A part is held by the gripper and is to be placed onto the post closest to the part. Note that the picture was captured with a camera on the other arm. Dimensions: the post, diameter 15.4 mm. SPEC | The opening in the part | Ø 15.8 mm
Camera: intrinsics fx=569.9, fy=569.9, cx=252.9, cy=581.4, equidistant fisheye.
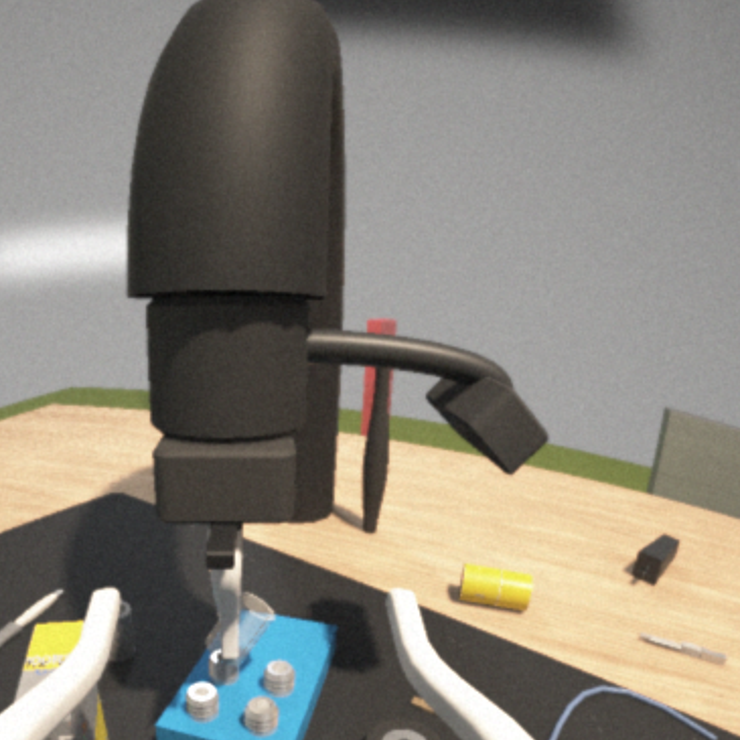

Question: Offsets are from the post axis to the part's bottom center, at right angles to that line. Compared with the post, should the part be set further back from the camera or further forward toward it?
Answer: Further back
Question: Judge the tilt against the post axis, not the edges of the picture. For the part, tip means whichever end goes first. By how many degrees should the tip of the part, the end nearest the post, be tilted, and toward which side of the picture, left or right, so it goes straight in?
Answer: 32° to the right
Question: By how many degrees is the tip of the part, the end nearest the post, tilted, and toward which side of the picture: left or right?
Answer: 32° to the left
